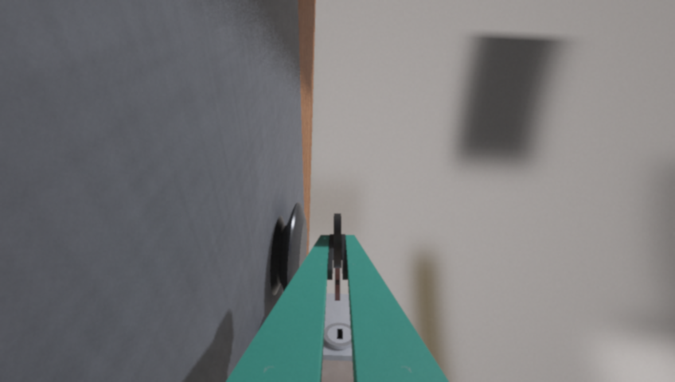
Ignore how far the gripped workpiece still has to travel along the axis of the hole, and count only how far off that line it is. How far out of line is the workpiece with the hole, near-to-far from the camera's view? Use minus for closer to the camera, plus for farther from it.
-1.7 mm
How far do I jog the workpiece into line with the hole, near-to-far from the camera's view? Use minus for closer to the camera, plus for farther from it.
+1.7 mm
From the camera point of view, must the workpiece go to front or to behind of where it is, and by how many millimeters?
To behind, 1.7 mm
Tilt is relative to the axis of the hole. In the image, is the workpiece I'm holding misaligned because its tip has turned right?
Yes
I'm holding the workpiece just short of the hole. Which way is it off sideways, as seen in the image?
Left.
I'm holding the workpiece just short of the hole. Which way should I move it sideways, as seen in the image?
Right.
